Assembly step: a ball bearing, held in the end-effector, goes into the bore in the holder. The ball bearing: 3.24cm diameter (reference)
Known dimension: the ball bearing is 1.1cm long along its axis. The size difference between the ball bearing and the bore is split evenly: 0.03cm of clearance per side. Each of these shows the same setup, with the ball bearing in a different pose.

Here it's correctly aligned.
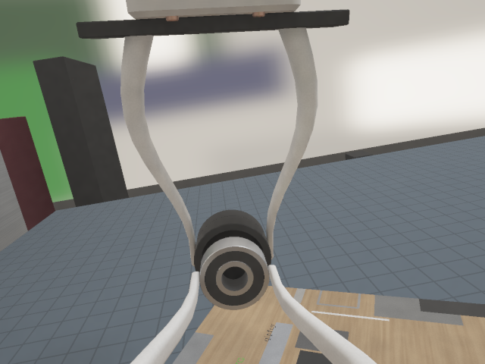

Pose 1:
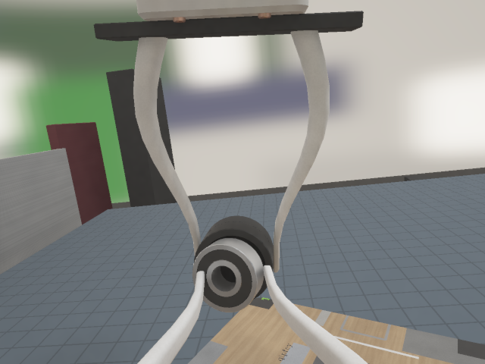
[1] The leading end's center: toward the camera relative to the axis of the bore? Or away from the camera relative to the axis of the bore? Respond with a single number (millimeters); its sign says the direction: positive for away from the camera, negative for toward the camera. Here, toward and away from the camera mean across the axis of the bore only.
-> -0.1
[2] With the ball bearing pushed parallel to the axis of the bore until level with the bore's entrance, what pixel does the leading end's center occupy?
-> (233,267)

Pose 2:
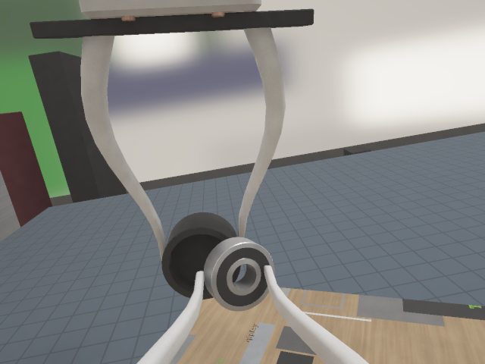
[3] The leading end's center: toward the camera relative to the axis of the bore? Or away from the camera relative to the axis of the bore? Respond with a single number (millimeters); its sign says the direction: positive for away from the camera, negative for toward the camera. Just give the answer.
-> -0.6
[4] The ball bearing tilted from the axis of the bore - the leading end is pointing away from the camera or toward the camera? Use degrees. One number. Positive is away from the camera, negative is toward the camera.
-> 9
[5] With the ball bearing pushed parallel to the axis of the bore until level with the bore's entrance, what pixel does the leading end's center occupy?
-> (234,263)
